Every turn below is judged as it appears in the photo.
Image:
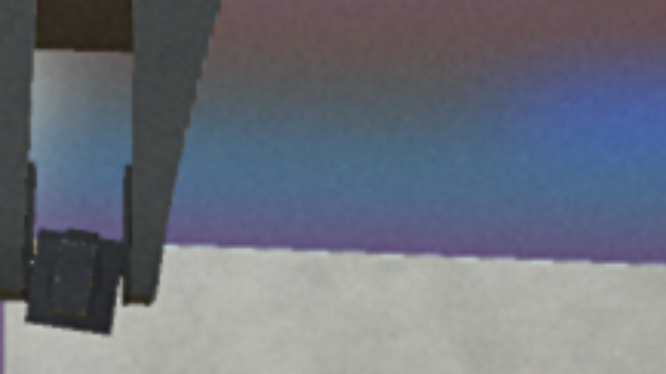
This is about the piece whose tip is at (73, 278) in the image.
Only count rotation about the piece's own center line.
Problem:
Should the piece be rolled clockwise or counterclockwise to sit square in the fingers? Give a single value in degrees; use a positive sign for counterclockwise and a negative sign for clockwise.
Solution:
7

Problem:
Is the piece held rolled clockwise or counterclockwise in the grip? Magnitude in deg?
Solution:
Clockwise, 7°
